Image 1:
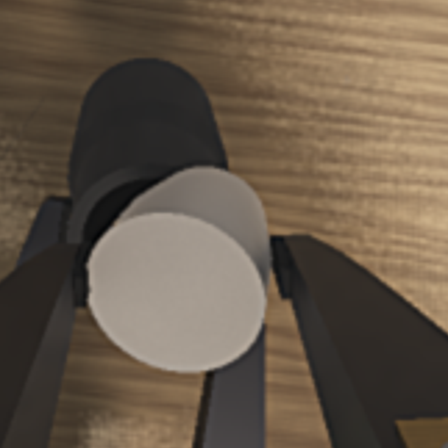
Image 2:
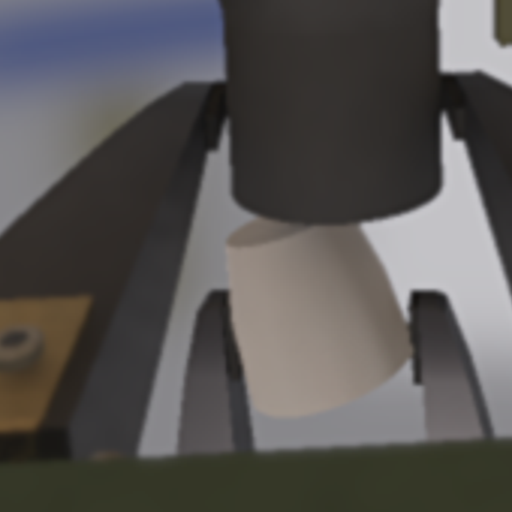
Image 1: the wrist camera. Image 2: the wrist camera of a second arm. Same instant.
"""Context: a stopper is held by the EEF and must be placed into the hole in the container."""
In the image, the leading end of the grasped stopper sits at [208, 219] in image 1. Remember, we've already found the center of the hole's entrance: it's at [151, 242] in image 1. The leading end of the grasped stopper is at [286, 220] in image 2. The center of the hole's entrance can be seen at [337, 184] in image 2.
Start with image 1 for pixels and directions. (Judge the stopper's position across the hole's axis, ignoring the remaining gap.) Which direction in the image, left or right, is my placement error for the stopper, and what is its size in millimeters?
Right, 13 mm
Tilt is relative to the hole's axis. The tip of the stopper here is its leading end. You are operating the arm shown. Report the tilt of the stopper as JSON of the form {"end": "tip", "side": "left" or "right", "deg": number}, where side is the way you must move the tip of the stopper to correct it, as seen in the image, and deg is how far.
{"end": "tip", "side": "left", "deg": 17}
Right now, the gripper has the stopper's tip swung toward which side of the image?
Right
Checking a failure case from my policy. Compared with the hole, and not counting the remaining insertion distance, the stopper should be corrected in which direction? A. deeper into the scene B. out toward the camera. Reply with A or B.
A
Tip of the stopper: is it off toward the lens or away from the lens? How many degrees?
Toward the lens, 2°
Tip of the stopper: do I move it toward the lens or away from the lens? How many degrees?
Away from the lens, 2°
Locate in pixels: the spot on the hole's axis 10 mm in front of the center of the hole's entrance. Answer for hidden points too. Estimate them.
[152, 262]
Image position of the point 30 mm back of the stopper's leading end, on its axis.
[173, 295]
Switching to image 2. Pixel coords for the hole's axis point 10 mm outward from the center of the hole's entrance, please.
[339, 237]
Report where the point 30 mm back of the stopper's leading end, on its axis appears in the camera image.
[333, 367]
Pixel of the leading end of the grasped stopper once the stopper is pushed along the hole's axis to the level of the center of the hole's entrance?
[283, 165]
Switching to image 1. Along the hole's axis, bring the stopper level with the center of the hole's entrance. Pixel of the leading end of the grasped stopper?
[204, 200]
